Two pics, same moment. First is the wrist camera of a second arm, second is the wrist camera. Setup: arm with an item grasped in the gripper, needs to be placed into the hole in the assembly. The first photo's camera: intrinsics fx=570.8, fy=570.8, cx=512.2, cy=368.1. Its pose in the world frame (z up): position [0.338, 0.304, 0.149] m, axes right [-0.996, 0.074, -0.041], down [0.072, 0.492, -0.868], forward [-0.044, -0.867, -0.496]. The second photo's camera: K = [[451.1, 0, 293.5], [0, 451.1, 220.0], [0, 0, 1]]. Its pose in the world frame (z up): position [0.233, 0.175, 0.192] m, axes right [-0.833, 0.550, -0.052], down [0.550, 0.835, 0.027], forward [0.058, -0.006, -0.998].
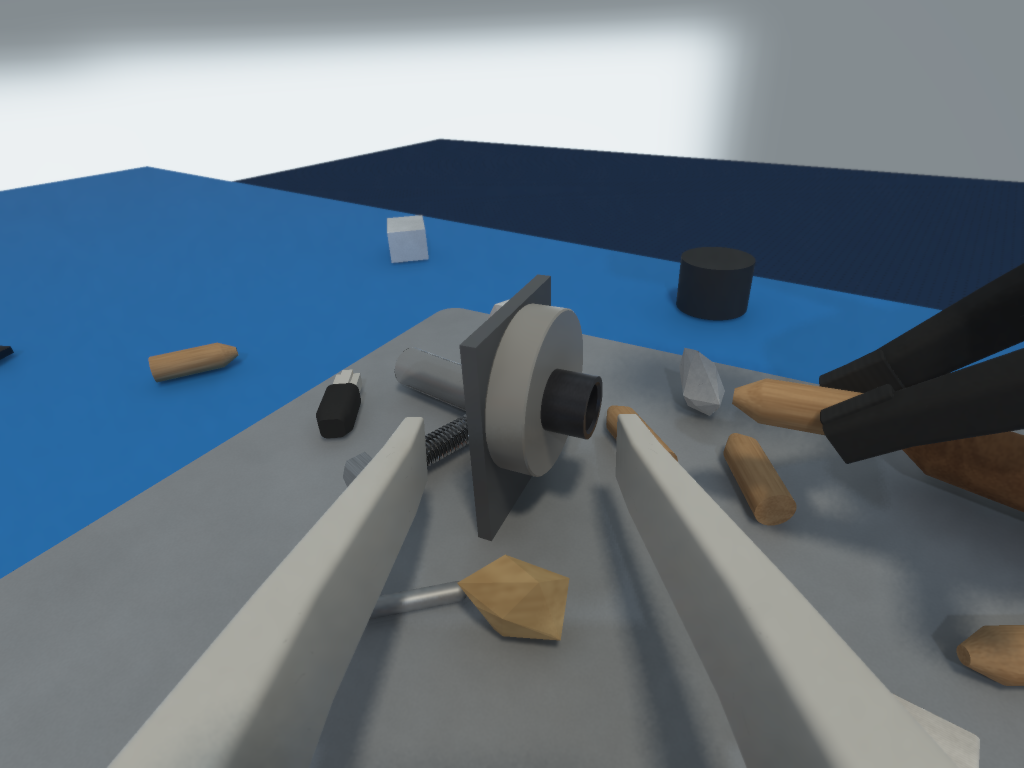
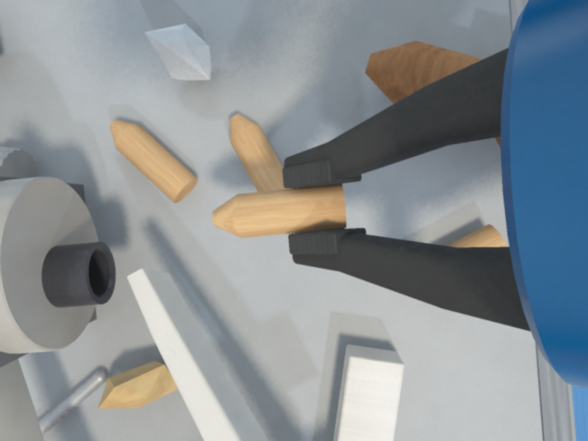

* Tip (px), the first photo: (733, 396)
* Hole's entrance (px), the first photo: (593, 407)
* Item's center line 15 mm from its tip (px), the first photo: (786, 404)
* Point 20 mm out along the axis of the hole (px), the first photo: (656, 420)
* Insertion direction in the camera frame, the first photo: [-0.91, -0.17, 0.37]
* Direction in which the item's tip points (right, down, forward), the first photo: [-0.92, -0.16, 0.37]
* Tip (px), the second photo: (213, 218)
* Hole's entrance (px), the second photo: (101, 272)
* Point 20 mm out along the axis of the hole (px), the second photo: (160, 267)
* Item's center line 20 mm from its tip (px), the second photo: (276, 212)
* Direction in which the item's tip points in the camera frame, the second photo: [-0.99, 0.10, 0.06]
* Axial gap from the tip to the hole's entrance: 40 mm
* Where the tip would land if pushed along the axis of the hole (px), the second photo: (90, 229)
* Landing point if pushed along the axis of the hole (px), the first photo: (606, 373)
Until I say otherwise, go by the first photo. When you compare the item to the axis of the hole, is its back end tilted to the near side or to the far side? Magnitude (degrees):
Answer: 0°
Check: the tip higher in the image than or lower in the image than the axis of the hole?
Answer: Higher
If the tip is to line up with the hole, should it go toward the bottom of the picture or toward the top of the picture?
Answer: Down
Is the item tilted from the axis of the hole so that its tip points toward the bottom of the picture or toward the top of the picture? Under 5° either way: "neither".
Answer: neither
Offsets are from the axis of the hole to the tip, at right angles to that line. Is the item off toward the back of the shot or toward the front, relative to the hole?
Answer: Toward the back
